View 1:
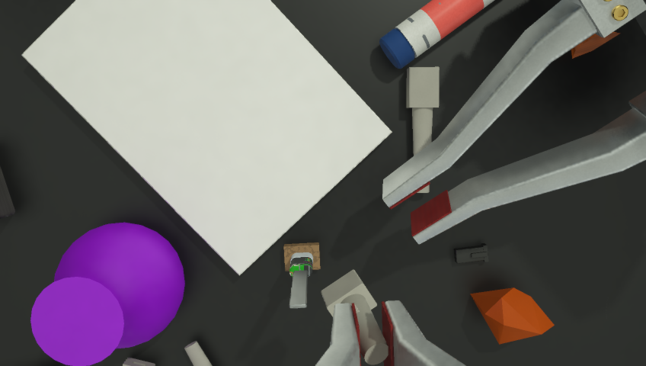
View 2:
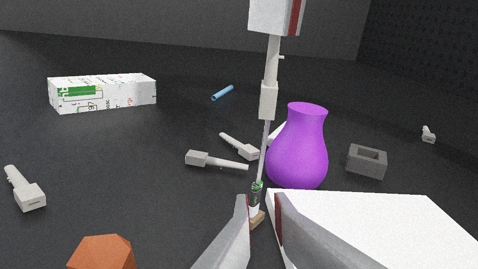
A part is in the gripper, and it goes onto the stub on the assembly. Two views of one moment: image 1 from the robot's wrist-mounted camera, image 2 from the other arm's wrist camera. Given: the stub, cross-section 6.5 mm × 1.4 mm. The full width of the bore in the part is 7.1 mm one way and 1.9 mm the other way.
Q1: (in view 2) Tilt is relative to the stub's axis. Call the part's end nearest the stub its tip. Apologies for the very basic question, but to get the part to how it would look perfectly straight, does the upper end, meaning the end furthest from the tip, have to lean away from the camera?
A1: Yes
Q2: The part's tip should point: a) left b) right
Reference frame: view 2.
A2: a
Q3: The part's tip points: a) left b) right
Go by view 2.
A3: b
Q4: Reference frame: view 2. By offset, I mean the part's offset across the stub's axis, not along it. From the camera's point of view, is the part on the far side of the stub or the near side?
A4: The near side
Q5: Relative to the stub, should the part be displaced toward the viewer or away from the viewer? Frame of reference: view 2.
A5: Away from the viewer
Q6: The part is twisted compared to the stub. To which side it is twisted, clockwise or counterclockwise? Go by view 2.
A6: Counterclockwise
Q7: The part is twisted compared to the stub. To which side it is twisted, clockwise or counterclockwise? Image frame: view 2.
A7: Counterclockwise
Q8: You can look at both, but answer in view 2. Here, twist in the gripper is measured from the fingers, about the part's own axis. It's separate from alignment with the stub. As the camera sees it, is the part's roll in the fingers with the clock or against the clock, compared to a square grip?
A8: against the clock
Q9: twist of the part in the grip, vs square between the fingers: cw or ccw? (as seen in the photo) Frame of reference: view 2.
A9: ccw
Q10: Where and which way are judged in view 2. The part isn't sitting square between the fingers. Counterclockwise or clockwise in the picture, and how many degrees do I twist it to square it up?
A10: Clockwise, 30°
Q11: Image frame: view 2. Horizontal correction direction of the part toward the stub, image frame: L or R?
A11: R
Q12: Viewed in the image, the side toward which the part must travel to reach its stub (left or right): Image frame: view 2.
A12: Right
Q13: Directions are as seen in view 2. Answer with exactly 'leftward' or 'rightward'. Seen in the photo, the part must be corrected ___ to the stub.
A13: rightward
